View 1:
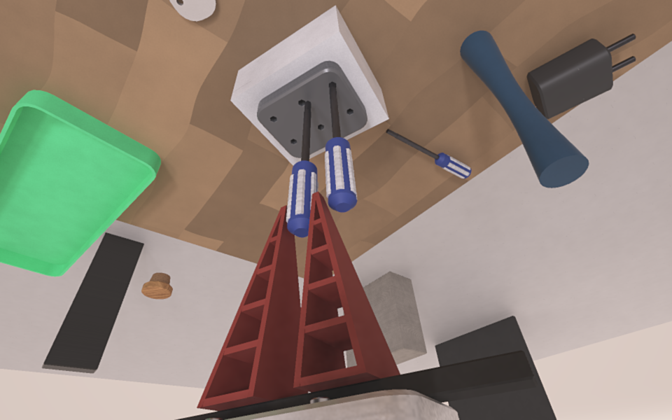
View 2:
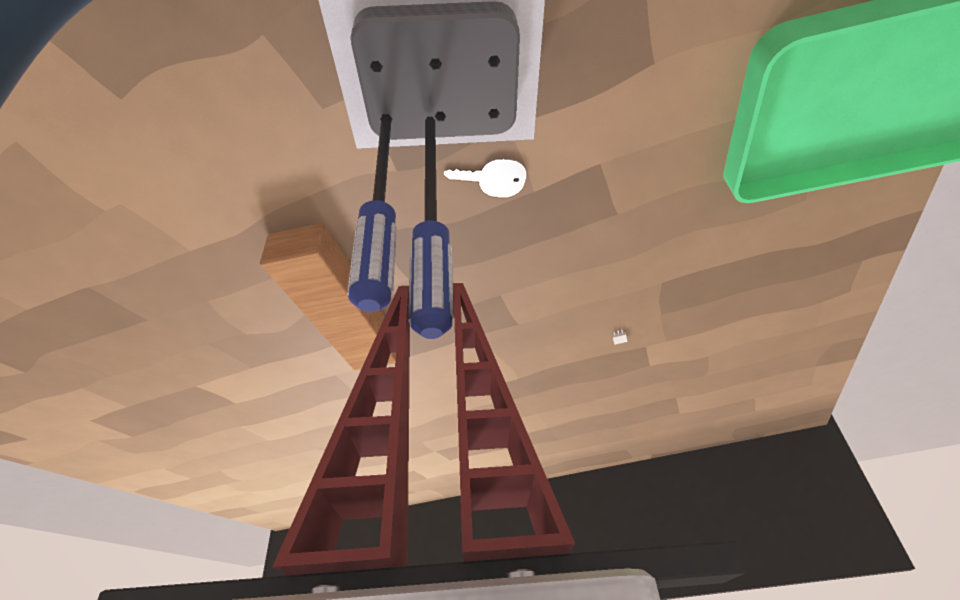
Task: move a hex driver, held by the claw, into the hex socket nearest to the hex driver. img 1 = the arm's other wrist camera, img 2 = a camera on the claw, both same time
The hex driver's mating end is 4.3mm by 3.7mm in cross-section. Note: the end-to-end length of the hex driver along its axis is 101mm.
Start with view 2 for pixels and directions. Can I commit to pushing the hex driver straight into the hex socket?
Not yet. Swing the hex driver's rear end 2.8° closer to the camera, pivoting on its tip. Shift the hex driver 4.2 mm right. Then slide it straight in.
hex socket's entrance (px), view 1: x=301, y=103
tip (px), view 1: x=307, y=103
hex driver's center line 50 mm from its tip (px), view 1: x=305, y=154
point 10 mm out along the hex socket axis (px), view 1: x=301, y=112
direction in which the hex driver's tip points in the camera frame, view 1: [-0.04, -0.74, 0.68]
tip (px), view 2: x=430, y=120
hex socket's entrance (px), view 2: x=440, y=116
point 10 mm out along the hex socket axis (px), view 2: x=440, y=130
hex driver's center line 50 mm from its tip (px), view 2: x=430, y=207
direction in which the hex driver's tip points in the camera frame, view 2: [-0.07, -0.82, 0.57]
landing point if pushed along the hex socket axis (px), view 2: x=430, y=115
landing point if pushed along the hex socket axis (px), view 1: x=307, y=100
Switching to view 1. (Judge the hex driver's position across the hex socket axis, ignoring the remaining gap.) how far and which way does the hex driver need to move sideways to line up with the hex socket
3.7 mm left
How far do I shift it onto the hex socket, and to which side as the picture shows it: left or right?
3.7 mm to the left
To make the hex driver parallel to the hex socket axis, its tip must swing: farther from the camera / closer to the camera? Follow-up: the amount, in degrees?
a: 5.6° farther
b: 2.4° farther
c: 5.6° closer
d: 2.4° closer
d
